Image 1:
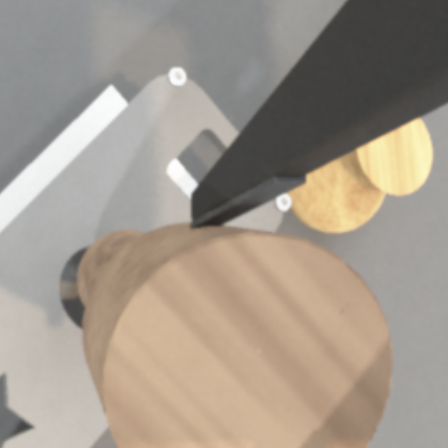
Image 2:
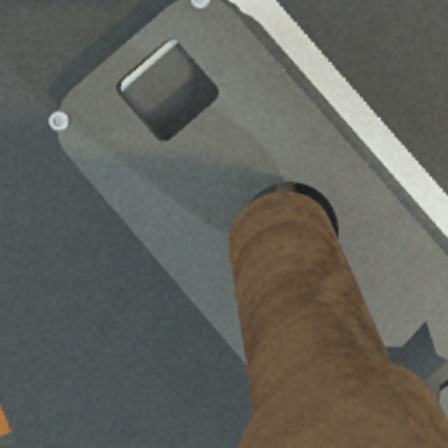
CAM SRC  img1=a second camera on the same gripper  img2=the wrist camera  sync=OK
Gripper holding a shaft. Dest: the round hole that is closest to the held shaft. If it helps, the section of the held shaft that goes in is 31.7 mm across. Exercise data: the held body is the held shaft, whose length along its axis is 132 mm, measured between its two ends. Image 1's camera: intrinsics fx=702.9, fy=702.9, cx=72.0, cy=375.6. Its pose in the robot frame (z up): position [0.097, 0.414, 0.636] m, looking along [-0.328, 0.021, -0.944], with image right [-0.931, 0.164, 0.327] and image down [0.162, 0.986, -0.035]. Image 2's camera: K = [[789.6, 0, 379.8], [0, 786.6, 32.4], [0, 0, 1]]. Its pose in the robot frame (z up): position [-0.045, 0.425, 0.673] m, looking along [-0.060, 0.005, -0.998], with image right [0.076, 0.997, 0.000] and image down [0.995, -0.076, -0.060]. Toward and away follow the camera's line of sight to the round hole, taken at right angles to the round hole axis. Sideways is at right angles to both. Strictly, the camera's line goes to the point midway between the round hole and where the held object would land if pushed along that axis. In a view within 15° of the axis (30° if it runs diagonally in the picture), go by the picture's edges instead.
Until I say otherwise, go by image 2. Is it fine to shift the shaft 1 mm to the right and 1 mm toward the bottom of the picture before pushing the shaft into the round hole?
No. Tilt the shaft's back end 14.8° to the left and 16.2° toward the top of the picture, pivoting on its tip. Then make that move, and push it straight in.
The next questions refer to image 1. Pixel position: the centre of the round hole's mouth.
[103, 290]
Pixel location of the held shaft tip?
[125, 279]
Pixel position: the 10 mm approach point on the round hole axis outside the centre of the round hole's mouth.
[114, 285]
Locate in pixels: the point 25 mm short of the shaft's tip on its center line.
[137, 288]
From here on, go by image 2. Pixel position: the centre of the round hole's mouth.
[289, 231]
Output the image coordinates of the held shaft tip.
[279, 236]
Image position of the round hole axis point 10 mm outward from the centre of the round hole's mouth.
[285, 237]
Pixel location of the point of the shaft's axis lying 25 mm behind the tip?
[292, 278]
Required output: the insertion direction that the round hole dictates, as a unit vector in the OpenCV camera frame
[0.00, 0.06, 1.00]
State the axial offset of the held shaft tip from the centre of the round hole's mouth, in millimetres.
16
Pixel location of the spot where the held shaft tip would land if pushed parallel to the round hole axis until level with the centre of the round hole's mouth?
[286, 226]
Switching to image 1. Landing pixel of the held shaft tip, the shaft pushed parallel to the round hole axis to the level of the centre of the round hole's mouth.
[106, 286]
